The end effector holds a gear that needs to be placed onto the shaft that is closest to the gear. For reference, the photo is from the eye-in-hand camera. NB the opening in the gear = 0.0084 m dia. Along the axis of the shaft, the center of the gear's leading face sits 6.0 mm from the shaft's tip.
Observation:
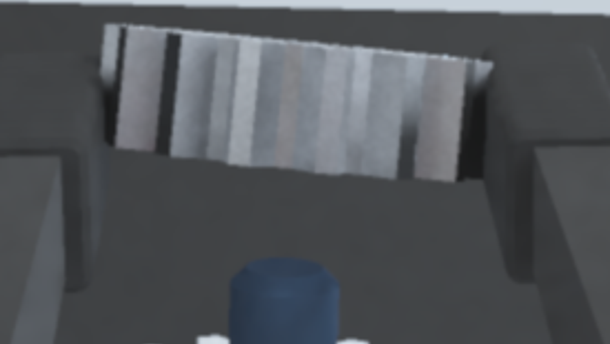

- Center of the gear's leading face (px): [288, 159]
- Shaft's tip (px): [285, 267]
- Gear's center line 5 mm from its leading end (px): [295, 83]
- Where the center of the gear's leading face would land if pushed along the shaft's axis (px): [285, 248]
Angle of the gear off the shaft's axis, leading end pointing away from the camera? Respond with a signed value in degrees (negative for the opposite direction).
-9
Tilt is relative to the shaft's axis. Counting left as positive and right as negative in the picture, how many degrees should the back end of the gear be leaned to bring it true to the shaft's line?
4°
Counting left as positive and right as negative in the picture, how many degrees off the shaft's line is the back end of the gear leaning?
-4°
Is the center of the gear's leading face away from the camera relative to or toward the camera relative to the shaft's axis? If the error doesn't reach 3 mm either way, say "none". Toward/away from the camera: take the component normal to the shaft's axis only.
Away
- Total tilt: 10°
